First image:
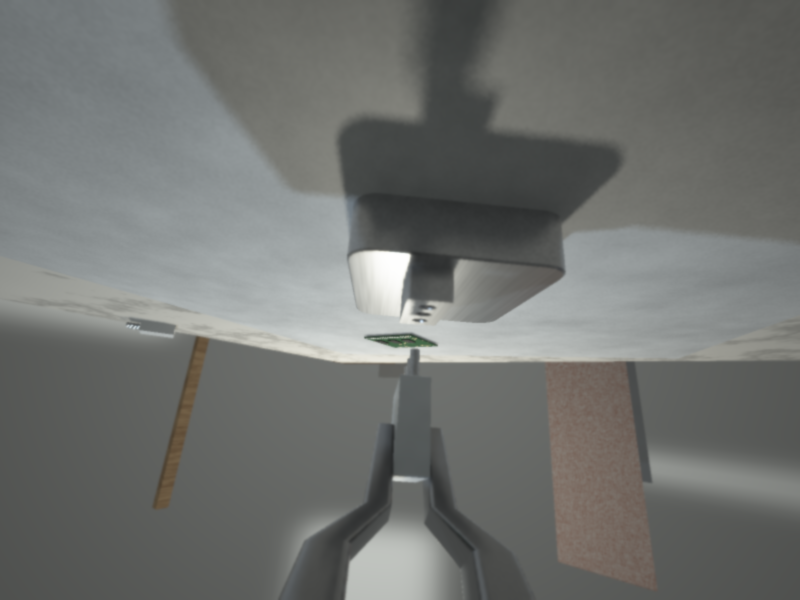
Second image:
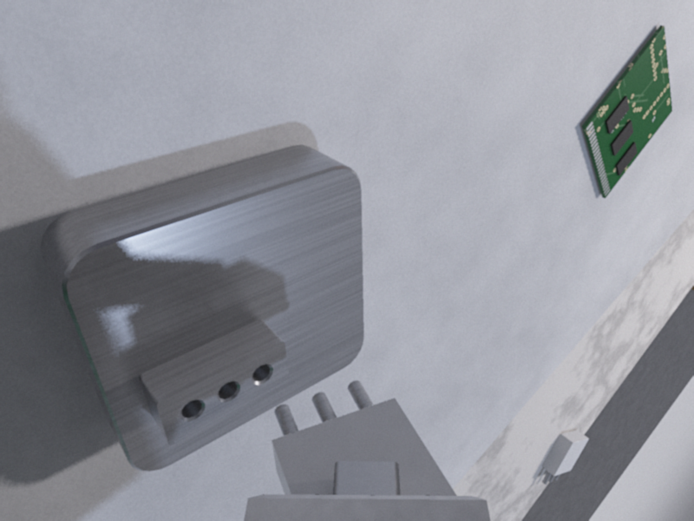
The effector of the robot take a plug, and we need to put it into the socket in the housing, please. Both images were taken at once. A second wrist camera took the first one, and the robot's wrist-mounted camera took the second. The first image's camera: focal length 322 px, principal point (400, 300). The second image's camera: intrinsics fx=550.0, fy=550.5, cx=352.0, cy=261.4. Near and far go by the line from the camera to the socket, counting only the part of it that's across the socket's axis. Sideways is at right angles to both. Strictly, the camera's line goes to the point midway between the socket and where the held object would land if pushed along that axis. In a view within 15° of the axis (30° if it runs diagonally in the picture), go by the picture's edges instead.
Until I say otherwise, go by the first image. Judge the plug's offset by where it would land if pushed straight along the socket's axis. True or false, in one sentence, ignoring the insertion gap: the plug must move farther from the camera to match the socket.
False, it must not move farther from the camera.
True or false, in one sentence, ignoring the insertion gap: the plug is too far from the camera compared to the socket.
True, it is too far from the camera.
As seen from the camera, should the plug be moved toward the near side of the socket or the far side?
near
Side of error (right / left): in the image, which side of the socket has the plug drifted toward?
Left
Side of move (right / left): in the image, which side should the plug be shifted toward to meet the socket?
Right
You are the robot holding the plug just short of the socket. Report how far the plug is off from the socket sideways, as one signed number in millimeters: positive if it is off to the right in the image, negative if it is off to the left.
-2.9 mm
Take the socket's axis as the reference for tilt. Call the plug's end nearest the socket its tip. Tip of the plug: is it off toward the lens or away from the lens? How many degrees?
Away from the lens, 15°
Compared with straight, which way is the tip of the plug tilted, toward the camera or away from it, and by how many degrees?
Away from the camera, 15°
